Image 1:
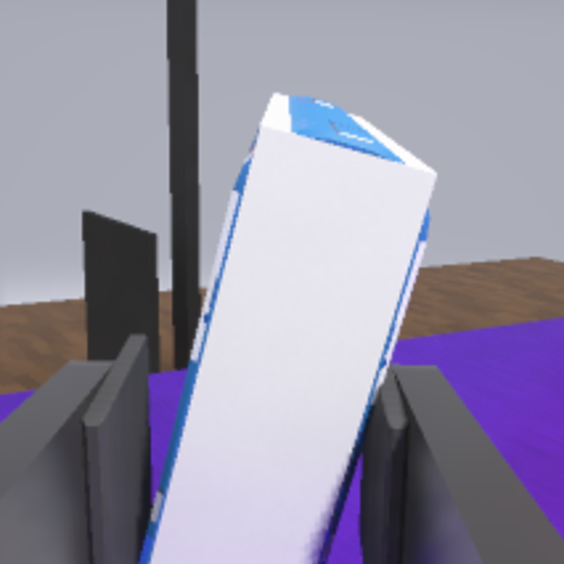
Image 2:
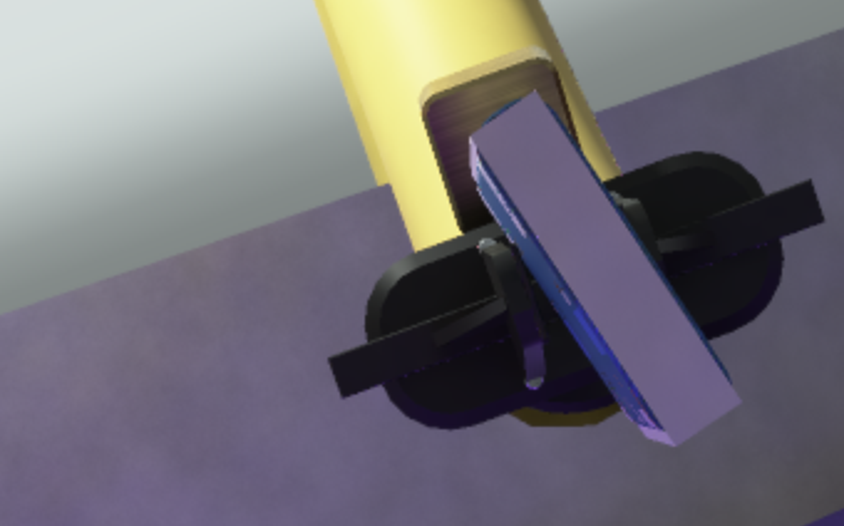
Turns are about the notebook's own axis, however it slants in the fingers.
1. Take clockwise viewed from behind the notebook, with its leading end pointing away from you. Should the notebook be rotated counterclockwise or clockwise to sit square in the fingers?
counterclockwise
